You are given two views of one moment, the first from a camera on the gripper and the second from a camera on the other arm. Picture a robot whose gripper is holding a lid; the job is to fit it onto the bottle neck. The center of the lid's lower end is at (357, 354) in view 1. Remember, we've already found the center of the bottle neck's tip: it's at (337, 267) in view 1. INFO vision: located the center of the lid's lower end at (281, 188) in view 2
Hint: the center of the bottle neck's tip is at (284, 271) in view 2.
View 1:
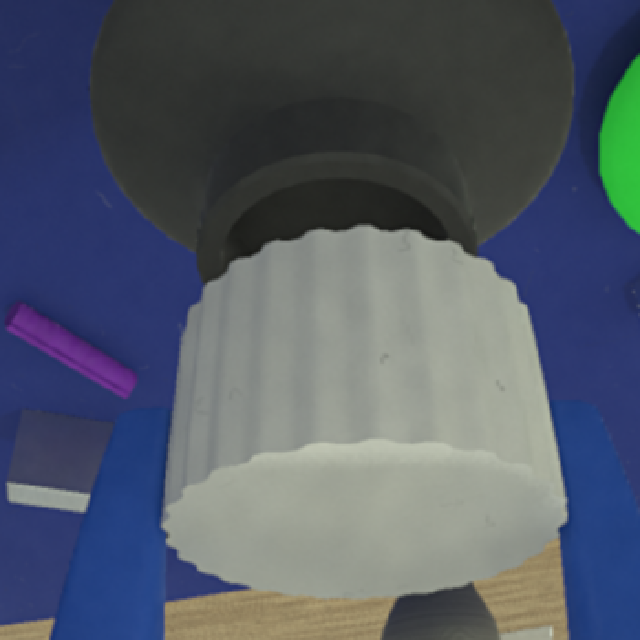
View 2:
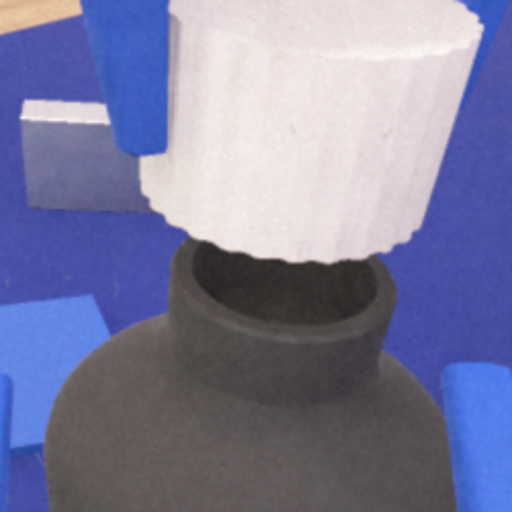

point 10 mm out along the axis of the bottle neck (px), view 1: (339, 323)
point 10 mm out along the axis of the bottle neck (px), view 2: (295, 214)
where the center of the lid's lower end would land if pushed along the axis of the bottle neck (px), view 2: (268, 268)
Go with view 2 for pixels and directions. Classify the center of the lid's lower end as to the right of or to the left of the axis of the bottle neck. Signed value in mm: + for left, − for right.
2.7
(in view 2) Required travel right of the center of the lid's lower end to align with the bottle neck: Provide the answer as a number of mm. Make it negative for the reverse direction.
2.7
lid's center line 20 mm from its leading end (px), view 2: (306, 43)
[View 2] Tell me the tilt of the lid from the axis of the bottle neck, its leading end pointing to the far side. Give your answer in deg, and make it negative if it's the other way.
0
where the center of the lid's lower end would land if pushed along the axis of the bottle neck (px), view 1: (354, 275)
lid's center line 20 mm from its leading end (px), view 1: (363, 499)
